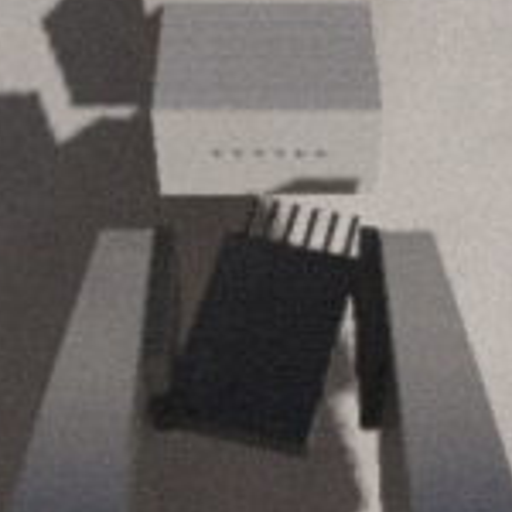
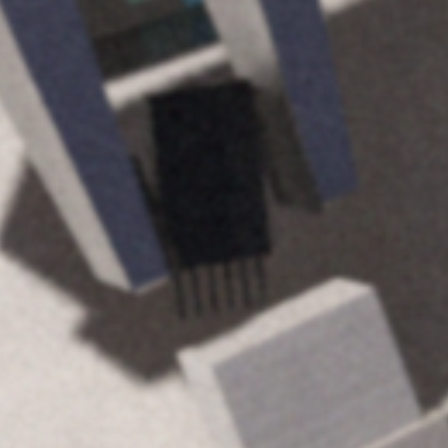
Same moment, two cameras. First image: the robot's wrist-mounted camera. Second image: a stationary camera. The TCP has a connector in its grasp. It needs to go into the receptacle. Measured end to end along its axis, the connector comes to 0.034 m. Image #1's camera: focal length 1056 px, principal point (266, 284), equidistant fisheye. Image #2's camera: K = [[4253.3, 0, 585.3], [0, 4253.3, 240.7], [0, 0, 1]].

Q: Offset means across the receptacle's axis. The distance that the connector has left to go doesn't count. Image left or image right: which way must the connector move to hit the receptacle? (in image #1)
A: Image left
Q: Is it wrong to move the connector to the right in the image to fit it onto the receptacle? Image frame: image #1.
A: Yes
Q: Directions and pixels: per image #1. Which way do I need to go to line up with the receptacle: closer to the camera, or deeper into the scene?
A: Closer to the camera.
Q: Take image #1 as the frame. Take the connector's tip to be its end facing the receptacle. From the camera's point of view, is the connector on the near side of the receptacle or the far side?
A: The far side.
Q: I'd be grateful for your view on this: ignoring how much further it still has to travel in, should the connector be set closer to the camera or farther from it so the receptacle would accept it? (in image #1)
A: closer
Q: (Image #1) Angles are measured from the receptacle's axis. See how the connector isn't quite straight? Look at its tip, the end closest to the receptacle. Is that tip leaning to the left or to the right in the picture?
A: Right
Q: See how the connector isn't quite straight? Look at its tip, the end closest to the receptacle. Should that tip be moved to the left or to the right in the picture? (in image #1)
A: Left
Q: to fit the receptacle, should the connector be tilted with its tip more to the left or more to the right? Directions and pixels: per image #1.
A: left
